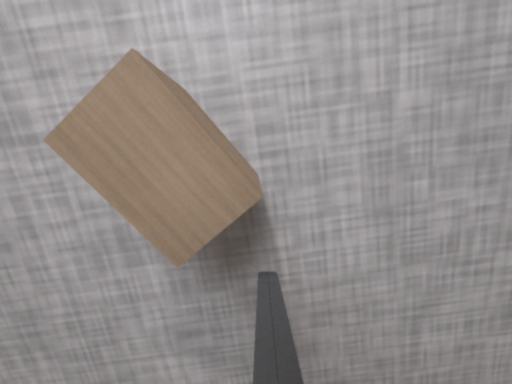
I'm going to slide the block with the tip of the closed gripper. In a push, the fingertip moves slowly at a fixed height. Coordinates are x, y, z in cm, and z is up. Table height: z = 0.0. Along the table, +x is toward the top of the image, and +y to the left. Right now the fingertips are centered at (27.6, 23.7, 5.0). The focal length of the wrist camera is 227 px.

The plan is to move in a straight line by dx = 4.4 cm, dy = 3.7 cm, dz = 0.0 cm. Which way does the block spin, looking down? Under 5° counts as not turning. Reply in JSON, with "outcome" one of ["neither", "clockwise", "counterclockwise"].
{"outcome": "neither"}
